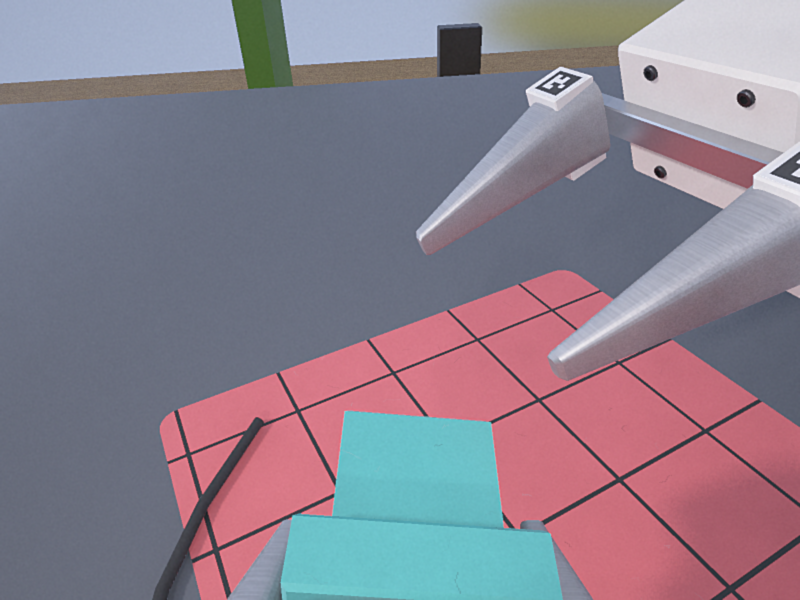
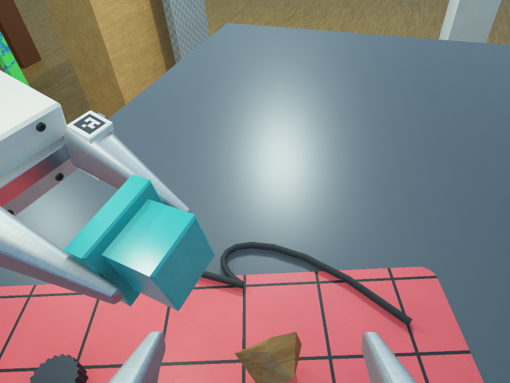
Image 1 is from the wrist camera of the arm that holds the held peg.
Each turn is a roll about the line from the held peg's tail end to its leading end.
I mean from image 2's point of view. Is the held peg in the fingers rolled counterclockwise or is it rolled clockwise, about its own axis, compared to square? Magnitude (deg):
Counterclockwise, 8 degrees

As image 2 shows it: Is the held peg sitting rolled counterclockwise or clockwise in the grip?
Counterclockwise
